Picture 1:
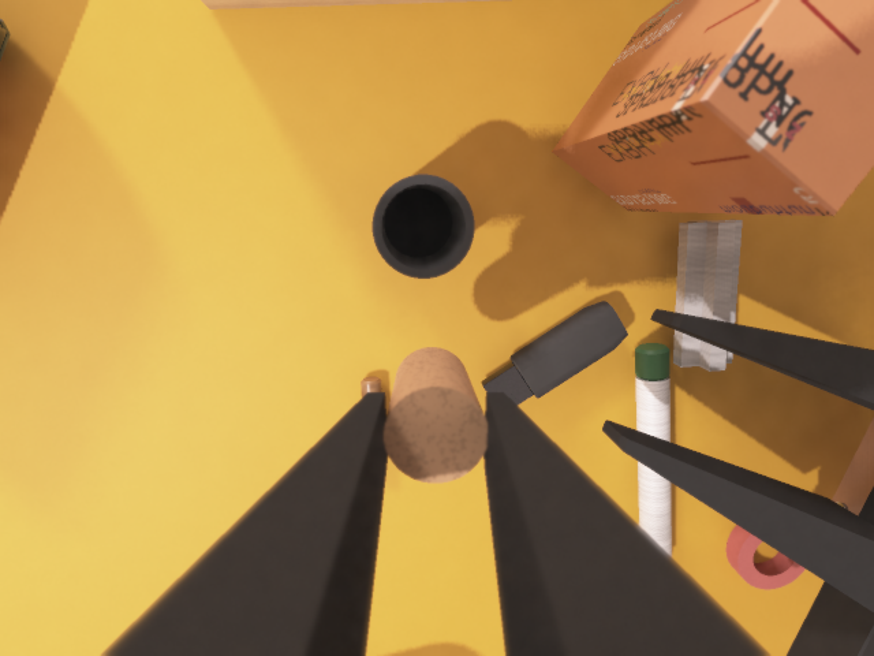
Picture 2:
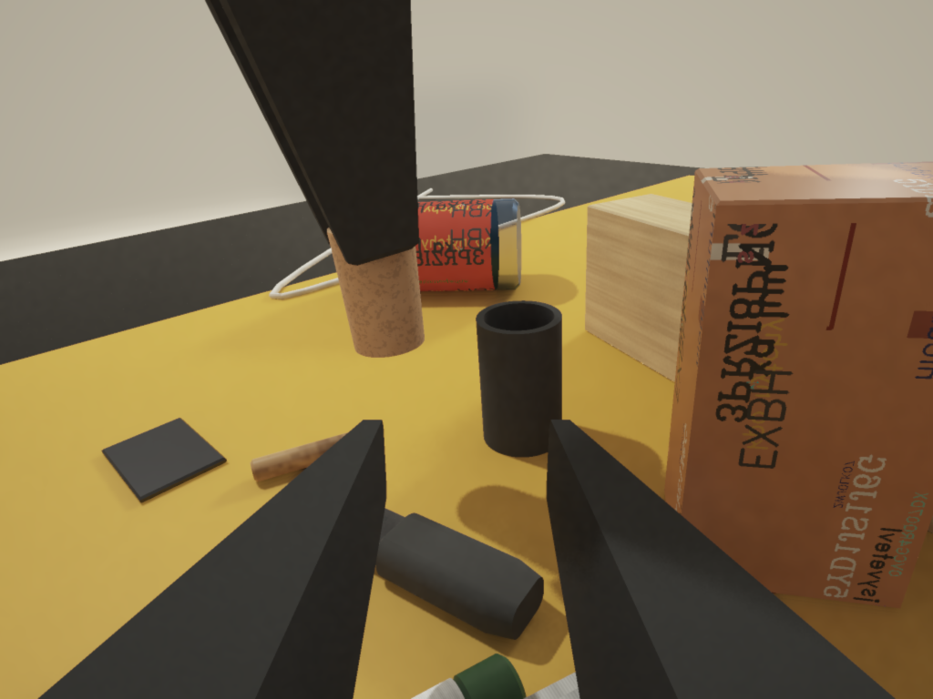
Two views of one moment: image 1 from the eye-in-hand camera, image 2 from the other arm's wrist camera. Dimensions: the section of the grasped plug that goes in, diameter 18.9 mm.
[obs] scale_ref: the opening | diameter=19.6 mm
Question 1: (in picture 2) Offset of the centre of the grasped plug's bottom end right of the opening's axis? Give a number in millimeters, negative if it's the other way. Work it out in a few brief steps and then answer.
Tip at (389, 342), opening at (518, 316)
Gap along the axis ≈ 1.4 mm
Pushed straight in, it lands at (390, 347)
Its miss has a component of 130.0 px left
Scale that way ≈ 3.77 px/mm
Offset = 130.0 / 3.77 = 34.5 mm
So: -34.5

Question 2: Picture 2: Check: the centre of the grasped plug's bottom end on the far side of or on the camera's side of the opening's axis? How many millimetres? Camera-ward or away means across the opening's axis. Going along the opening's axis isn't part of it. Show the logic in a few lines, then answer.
Tip at (389, 342), opening at (518, 316)
Gap along the axis ≈ 1.4 mm
Pushed straight in, it lands at (390, 347)
Its miss has a component of 20.9 px towards the camera
Scale that way ≈ 1.52 px/mm
Offset = 20.9 / 1.52 = 13.7 mm
So: Camera's side, 13.7 mm

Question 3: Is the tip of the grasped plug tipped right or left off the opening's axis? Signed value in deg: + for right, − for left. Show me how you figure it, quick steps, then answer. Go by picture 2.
Tip at (389, 342)
20 mm back along its center line: (377, 266)
If it were straight, that would be at (379, 267)
The difference has a component of 2.6 px left
At about 4.18 px/mm, that's 2.6 / 4.18 = 0.6 mm
Its rear end leans asin(0.6 / 20) = 2° that way, so its tip points right
So: +2
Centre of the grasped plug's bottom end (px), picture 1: (431, 382)
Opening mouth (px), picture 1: (423, 227)
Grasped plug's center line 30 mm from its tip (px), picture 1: (436, 435)
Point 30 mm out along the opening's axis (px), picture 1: (432, 234)
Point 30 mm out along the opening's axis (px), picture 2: (515, 207)
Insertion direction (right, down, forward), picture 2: [0.07, 0.90, 0.43]
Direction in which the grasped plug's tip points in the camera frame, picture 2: [0.10, 0.91, 0.41]
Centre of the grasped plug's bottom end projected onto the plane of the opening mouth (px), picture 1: (431, 380)
